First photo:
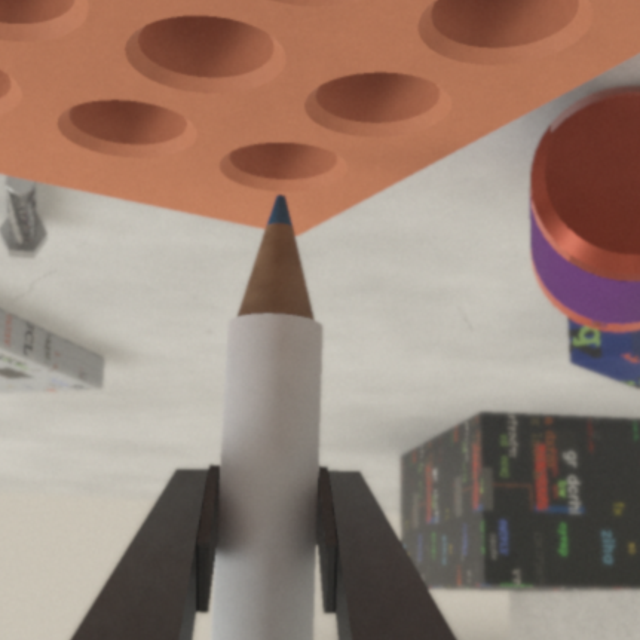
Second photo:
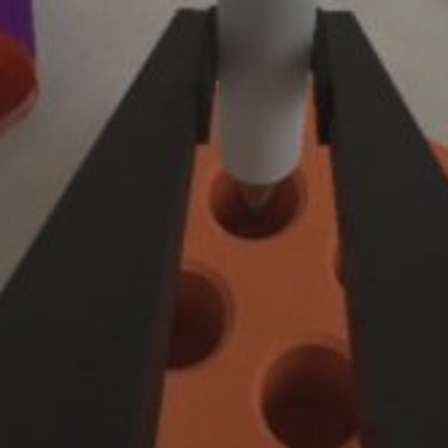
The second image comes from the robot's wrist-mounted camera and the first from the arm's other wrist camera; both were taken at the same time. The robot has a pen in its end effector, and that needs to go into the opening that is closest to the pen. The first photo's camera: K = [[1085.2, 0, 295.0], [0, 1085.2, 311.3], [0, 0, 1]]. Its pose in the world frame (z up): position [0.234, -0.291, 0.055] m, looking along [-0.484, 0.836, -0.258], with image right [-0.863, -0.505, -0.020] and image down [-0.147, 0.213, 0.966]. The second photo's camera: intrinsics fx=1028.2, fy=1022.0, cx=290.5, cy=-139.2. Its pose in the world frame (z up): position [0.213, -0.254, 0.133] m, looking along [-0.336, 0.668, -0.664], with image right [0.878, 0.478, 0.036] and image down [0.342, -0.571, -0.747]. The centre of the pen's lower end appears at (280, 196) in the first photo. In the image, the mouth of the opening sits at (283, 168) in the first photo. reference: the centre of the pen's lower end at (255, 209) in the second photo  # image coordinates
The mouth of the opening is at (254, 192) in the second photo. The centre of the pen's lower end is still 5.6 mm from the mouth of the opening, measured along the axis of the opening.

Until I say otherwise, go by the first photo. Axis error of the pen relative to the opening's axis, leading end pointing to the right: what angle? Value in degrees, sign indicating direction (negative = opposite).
1
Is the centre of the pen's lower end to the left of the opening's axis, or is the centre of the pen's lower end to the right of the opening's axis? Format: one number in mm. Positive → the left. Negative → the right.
0.2
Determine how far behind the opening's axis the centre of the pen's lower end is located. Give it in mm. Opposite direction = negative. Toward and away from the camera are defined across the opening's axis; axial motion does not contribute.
-5.6
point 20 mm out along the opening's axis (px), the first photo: (279, 339)
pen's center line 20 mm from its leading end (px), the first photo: (273, 379)
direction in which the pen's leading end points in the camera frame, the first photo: [0.04, -0.97, 0.26]
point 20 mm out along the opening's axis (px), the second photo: (256, 105)
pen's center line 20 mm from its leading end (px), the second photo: (260, 118)
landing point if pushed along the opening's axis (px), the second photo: (254, 232)
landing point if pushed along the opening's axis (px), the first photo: (282, 148)
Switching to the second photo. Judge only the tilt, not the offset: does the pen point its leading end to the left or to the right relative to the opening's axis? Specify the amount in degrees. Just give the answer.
1 degree left
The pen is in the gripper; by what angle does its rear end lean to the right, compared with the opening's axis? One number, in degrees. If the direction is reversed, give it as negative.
1
